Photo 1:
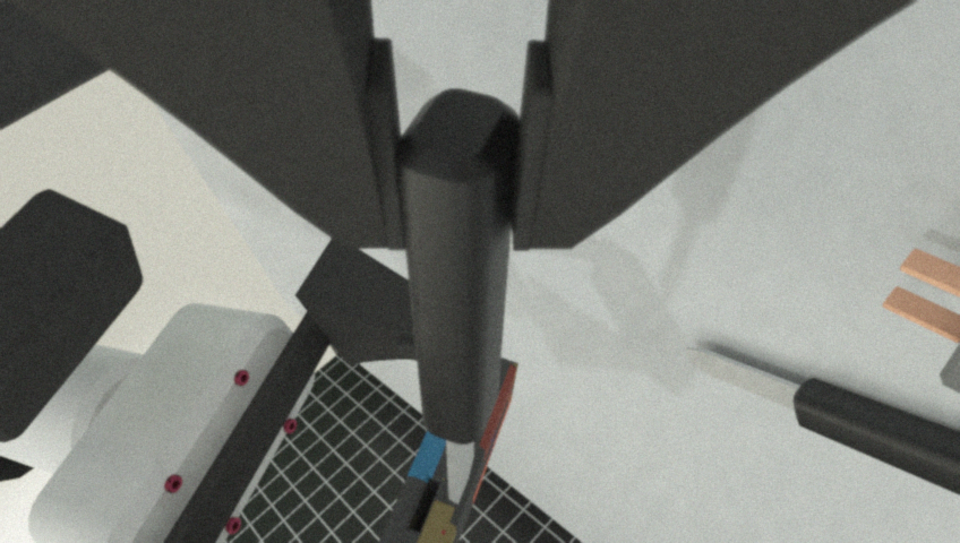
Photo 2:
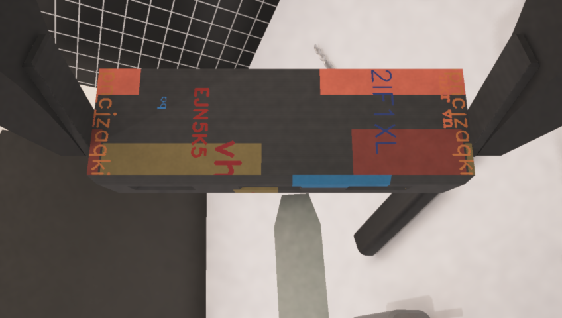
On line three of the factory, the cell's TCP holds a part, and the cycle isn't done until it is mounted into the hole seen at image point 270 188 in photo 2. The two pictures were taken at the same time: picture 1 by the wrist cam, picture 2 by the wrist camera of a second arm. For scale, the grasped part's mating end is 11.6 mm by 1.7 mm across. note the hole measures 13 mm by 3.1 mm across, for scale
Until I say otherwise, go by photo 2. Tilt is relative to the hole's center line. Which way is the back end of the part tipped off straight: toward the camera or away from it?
The back end is tipped toward the camera.
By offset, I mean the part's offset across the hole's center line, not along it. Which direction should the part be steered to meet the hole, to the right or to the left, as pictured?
It should be steered to the left.
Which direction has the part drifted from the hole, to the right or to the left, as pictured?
It has drifted to the right.
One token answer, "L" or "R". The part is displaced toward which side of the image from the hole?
R
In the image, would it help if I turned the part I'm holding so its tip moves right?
Yes
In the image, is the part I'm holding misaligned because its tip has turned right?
No
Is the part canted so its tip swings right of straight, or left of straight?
Left
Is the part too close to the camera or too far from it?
Too far
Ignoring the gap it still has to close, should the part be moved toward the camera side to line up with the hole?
Yes
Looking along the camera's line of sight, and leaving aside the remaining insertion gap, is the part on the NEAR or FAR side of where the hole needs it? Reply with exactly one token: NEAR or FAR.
FAR
